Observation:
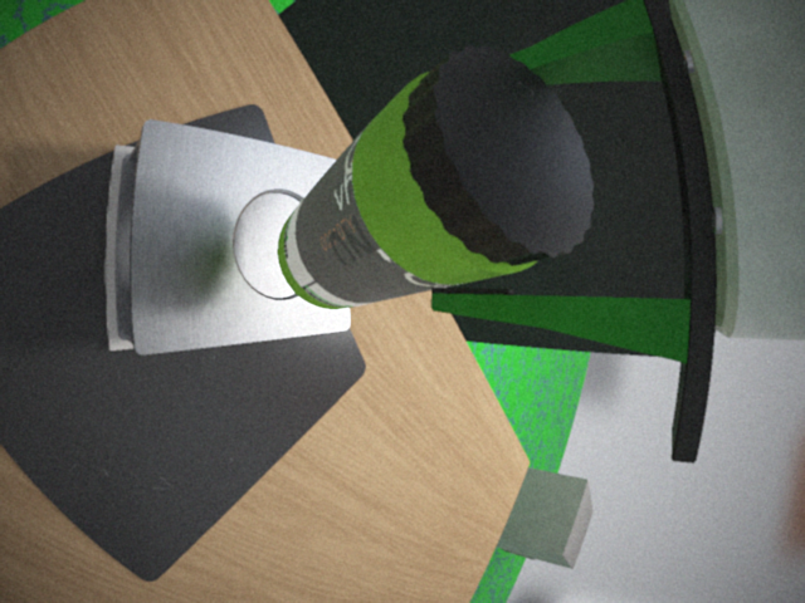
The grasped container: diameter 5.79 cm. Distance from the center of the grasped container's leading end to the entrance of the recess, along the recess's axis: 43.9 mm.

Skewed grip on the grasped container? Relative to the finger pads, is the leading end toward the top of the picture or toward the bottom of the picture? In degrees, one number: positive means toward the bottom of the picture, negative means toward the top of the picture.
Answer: +7

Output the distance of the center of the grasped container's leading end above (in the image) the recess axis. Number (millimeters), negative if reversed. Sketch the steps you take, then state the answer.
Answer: Leading end at [331, 253], recess at [283, 244]
Gap along the axis ≈ 43.9 mm
Pushed straight in, it lands at [284, 258]
Its miss has a component of 14.2 px toward the bottom of the picture
Scale that way ≈ 1.68 px/mm
Offset = 14.2 / 1.68 = 8.5 mm
Answer: -8.5

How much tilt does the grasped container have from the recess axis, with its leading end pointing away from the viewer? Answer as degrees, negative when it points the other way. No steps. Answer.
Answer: +19

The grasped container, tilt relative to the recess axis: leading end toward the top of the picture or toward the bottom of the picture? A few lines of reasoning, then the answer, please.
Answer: Leading end at [331, 253]
50 mm back along its center line: [375, 226]
If it were straight, that would be at [409, 247]
The difference has a component of 23.2 px toward the top of the picture
At about 2.45 px/mm, that's 23.2 / 2.45 = 9.5 mm
Its tail end leans asin(9.5 / 50) = 11° that way, so its leading end points toward the bottom of the picture
Answer: Down
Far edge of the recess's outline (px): [323, 239]
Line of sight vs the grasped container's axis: 24°
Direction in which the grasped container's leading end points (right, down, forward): [-0.53, 0.10, 0.84]
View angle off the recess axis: 33°
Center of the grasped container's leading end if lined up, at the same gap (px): [330, 237]
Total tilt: 21°
